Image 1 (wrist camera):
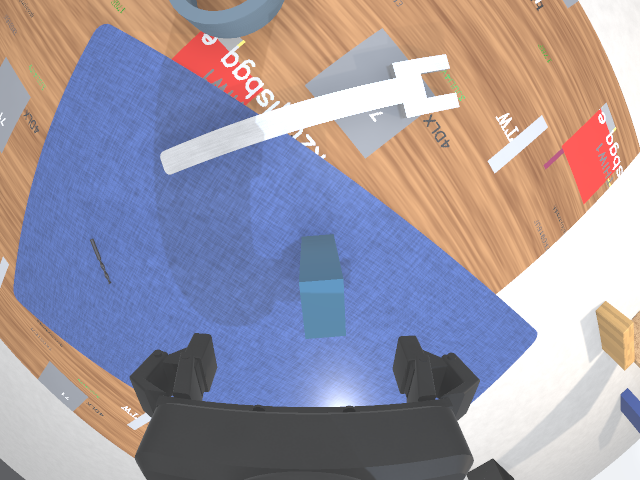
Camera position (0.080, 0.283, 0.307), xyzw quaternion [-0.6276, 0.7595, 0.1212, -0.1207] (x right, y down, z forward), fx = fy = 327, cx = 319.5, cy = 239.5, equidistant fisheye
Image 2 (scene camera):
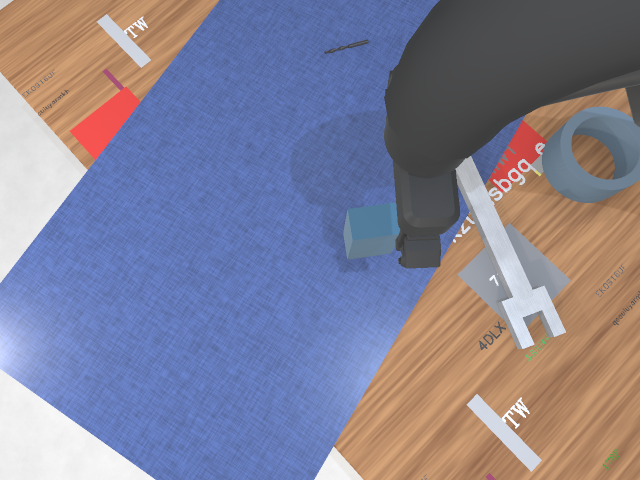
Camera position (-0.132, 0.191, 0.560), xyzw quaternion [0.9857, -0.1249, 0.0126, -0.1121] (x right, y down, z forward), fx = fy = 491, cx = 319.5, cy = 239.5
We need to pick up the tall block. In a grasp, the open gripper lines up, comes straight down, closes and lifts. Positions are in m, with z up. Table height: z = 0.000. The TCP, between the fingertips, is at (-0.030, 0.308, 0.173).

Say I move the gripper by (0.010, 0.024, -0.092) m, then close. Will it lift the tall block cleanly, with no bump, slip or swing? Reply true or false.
false
